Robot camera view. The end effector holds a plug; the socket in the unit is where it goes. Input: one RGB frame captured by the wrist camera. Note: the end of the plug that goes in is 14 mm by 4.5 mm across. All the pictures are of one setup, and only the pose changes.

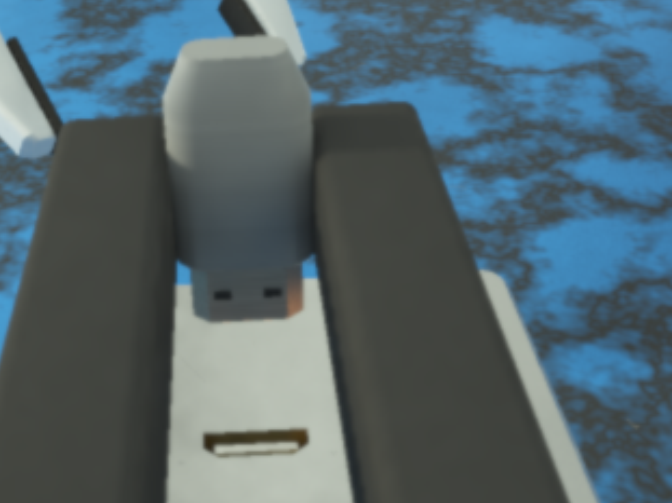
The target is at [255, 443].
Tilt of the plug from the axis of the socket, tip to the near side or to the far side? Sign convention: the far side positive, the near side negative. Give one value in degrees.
0

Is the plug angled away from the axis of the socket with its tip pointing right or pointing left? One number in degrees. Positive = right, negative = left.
0

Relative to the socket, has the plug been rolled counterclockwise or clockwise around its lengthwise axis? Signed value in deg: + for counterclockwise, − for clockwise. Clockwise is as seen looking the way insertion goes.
0

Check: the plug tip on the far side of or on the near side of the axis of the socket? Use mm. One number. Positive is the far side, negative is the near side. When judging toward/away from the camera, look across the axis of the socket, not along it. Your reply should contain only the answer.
0.0

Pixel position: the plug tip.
[248, 311]

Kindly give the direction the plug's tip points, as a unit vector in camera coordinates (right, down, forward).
[0.06, 0.91, 0.42]

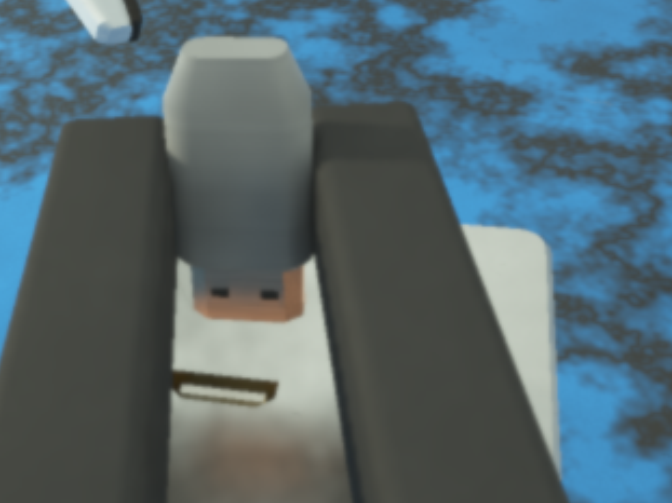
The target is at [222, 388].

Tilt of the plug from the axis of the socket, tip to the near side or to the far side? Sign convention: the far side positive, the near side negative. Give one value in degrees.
-7

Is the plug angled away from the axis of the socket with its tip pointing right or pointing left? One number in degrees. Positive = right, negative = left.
-1

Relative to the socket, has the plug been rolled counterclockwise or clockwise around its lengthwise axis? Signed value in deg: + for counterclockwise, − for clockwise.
3

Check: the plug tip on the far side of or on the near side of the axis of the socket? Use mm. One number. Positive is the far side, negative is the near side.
2.0

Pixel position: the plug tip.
[248, 311]

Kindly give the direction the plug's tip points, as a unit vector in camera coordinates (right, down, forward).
[0.06, 0.91, 0.42]

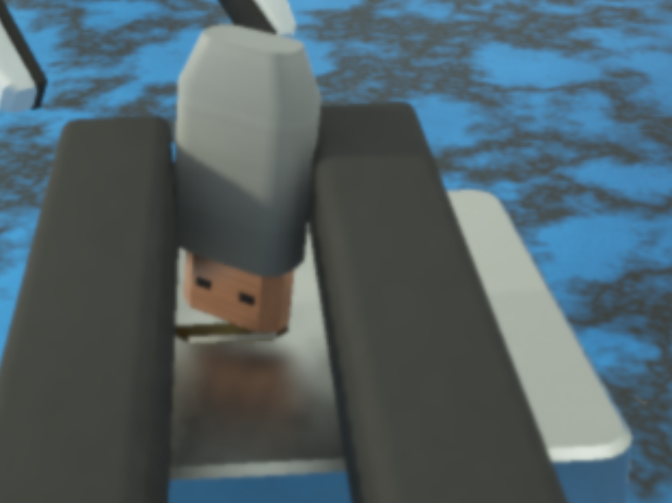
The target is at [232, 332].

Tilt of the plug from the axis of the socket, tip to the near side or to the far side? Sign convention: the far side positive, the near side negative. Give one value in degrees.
1

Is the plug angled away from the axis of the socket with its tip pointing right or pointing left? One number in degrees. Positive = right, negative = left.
-7

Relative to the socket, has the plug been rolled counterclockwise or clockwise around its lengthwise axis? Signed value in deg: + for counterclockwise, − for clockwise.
-32

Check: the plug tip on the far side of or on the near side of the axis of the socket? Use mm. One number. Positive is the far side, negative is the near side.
0.0

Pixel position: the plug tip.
[231, 313]

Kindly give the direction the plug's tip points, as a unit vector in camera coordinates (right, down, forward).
[-0.06, 0.94, 0.35]

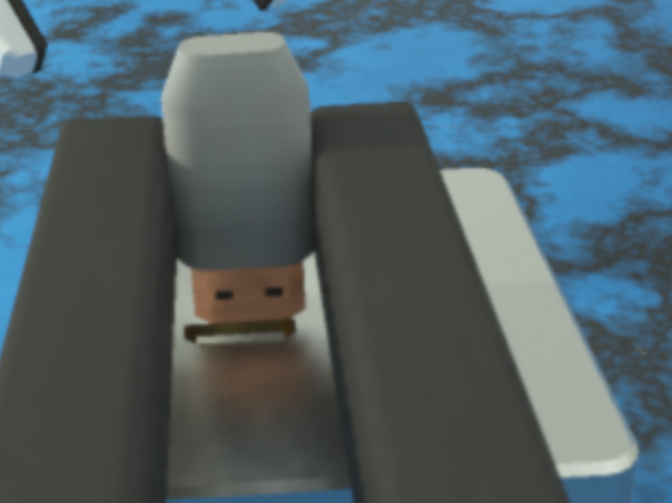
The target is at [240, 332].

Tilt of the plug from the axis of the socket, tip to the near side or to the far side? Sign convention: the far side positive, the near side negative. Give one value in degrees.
-2

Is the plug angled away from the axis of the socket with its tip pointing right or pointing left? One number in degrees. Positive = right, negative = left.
0

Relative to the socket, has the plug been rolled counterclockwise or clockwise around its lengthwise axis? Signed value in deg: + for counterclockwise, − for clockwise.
0

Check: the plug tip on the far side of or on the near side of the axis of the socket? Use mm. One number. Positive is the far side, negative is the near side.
0.6

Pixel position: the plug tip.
[250, 312]

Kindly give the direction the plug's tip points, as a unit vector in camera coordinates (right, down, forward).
[0.07, 0.92, 0.39]

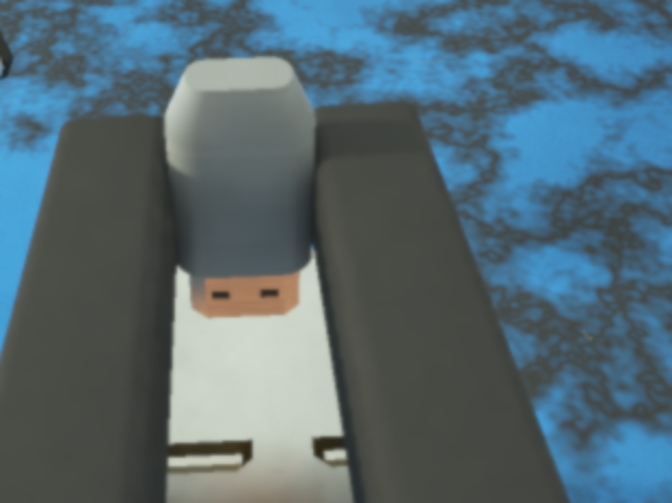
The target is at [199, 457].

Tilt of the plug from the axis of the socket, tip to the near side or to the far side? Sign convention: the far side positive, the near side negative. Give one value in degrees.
-1

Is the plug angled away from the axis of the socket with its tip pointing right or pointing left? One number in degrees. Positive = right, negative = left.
-1

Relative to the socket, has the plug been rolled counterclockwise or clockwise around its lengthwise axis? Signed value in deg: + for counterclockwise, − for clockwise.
0

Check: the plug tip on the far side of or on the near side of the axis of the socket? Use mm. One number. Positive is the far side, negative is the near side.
8.9

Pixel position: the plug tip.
[245, 305]

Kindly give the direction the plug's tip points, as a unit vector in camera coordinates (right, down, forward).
[0.04, 0.82, 0.58]

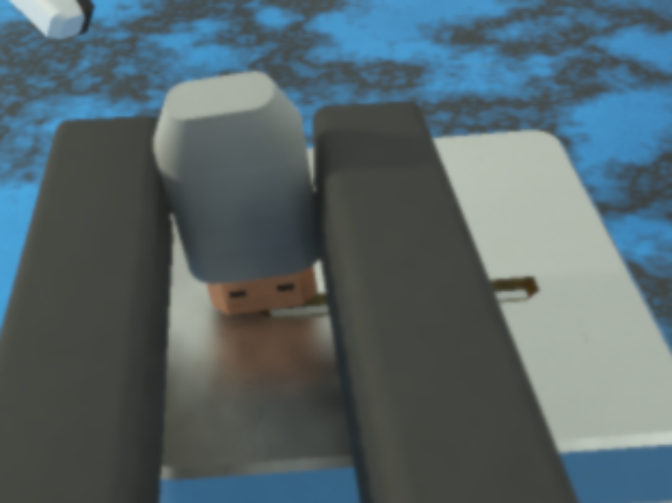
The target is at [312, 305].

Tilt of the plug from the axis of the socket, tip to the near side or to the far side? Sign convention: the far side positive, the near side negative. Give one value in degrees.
13

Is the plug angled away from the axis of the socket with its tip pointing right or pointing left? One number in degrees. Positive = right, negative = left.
5

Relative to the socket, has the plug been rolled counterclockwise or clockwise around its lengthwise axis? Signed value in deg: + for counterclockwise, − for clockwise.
0

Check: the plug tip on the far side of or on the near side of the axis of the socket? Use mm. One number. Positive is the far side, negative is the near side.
0.5

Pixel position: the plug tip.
[265, 297]

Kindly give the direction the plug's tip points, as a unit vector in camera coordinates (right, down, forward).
[0.17, 0.73, 0.66]

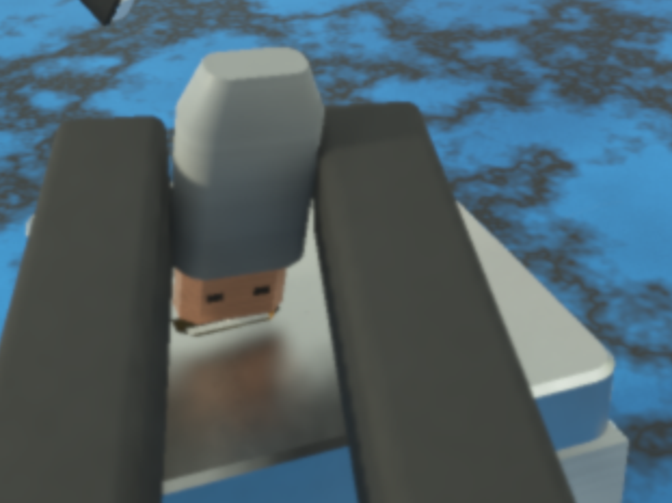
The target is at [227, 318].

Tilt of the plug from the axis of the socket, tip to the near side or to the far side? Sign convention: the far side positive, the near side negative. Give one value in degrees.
6

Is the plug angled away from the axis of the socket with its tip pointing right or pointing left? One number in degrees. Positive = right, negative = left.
-7

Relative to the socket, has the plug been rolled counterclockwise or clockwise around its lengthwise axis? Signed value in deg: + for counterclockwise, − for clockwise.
1

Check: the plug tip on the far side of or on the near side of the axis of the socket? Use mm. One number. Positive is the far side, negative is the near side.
-2.4

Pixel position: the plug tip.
[230, 308]

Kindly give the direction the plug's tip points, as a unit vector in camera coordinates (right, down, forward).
[-0.07, 0.86, 0.51]

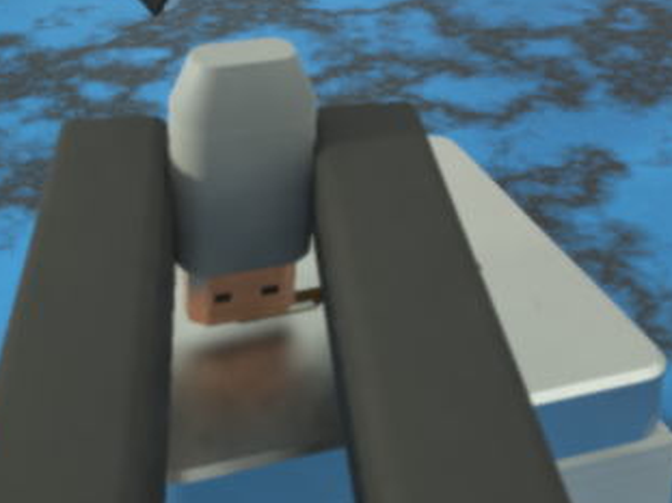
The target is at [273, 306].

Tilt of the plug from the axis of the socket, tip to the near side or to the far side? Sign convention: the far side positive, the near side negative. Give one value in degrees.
2

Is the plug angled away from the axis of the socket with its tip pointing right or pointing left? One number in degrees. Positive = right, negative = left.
-3

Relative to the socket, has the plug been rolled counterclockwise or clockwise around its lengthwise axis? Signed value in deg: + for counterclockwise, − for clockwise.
1

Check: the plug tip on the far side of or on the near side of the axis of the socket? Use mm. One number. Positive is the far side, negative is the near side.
-4.0

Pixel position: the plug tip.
[241, 311]

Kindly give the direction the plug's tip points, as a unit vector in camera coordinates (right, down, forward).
[0.00, 0.89, 0.45]
